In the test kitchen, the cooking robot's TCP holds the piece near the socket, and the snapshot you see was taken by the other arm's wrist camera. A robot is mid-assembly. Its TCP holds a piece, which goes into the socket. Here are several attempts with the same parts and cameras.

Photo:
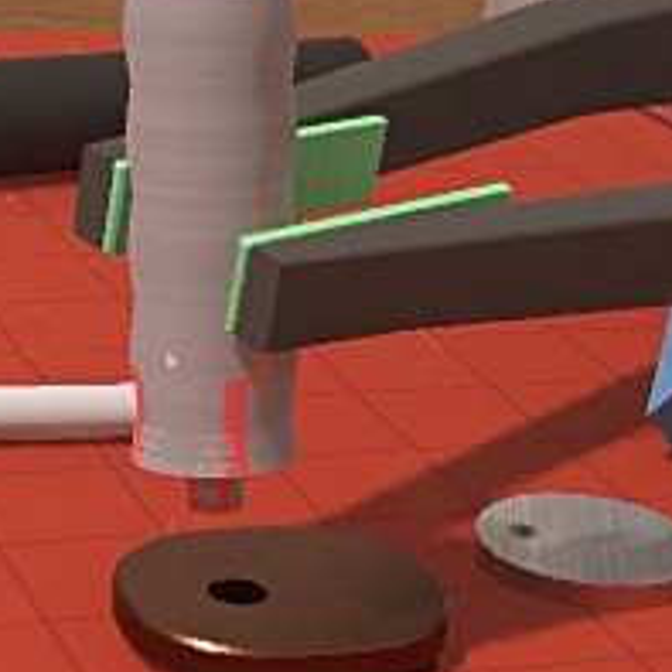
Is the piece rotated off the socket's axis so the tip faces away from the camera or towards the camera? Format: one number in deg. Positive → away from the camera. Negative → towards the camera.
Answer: -6
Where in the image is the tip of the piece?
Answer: [216, 506]
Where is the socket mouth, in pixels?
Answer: [237, 591]

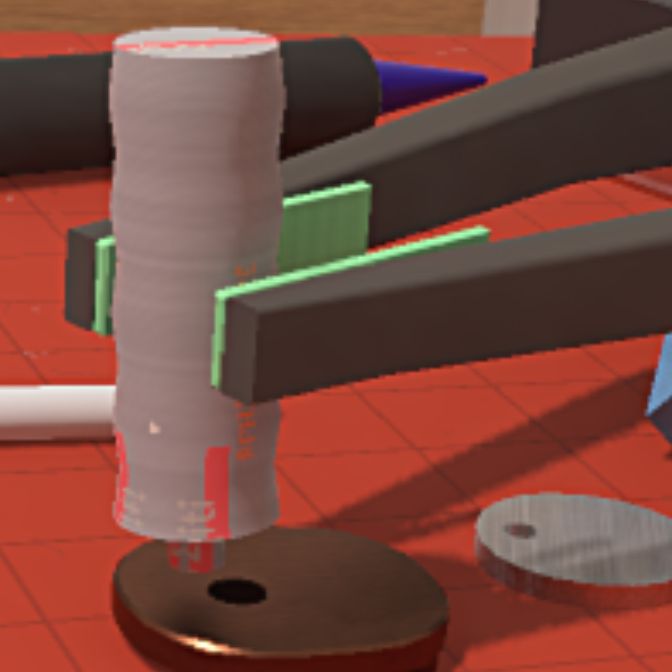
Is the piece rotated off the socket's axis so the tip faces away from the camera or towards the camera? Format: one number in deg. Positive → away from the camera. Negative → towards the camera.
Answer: -2
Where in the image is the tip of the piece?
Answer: [197, 562]
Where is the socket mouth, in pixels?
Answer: [237, 591]

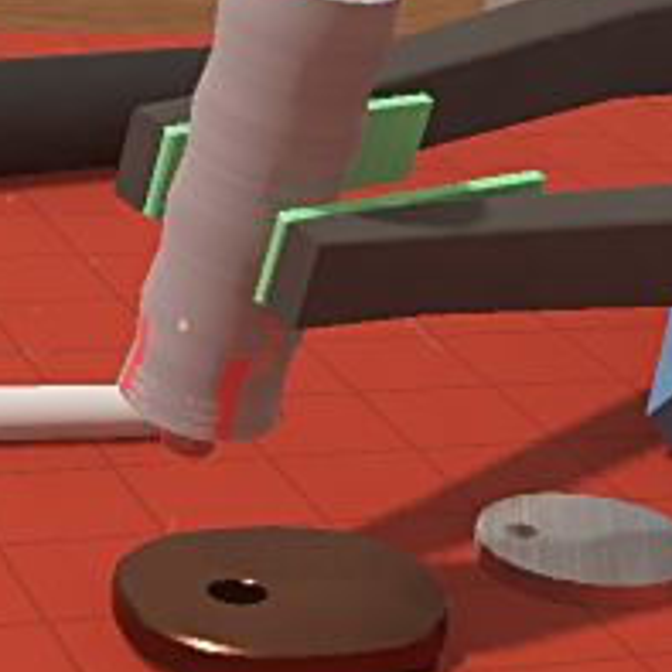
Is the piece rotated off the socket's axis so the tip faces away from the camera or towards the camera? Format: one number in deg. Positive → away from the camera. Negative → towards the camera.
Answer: 9
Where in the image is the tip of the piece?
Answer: [186, 443]
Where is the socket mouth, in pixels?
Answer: [237, 591]
